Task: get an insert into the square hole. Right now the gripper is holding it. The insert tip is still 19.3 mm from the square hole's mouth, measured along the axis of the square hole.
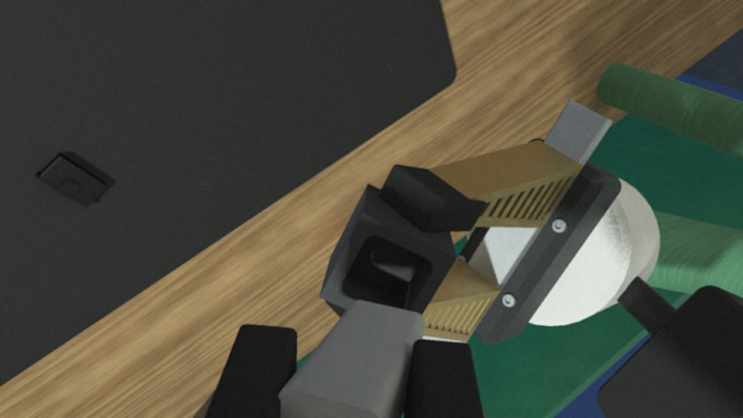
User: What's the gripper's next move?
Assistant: Tilt the insert's back end 14° right and 6° away from the camera, pivoting on its leading end. Roll it 21° clockwise, as seen from its back end. Move the insert 0.004 m towards the camera. Then push it straight in.
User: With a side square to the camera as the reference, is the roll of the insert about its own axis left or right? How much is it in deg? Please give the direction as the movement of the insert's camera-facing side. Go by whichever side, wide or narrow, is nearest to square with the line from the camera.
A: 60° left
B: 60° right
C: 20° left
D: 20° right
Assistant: C
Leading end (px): [384, 340]
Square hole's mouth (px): [386, 278]
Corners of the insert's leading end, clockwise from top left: [352, 298], [426, 314], [416, 383], [345, 364]
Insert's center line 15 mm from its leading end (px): [362, 378]
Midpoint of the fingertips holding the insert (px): [352, 369]
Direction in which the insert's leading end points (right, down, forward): [0.28, -0.22, 0.93]
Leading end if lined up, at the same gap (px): [385, 321]
